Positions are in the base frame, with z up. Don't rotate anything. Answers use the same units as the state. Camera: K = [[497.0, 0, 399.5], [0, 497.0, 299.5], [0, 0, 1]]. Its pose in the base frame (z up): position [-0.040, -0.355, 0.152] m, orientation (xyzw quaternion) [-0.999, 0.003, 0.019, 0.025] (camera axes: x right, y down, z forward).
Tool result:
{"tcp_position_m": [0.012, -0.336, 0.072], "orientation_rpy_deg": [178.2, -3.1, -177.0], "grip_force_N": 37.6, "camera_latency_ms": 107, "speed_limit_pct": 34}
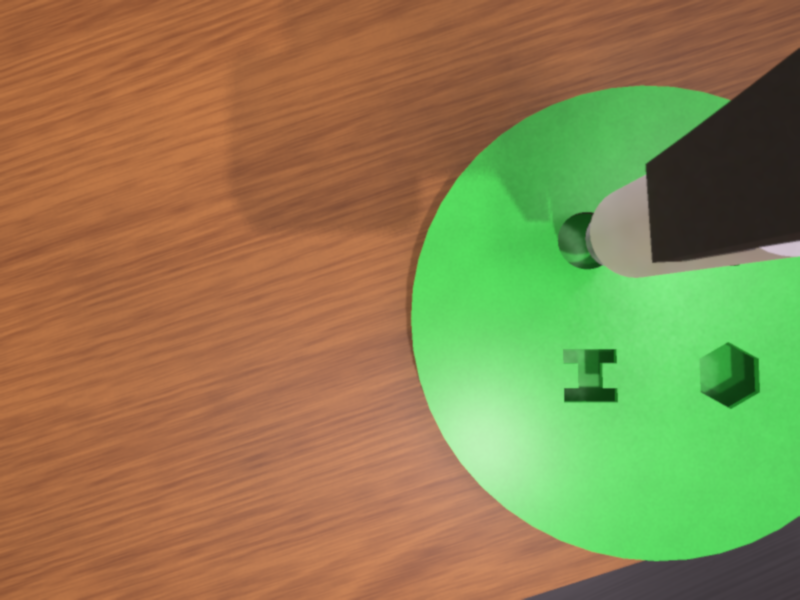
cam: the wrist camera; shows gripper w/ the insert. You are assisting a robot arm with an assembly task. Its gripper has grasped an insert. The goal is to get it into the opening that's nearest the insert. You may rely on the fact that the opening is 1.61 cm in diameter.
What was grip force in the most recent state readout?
37.6 N
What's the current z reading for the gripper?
0.072 m
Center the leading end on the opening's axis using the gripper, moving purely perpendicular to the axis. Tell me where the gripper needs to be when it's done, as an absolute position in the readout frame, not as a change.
[0.009, -0.334, 0.072]
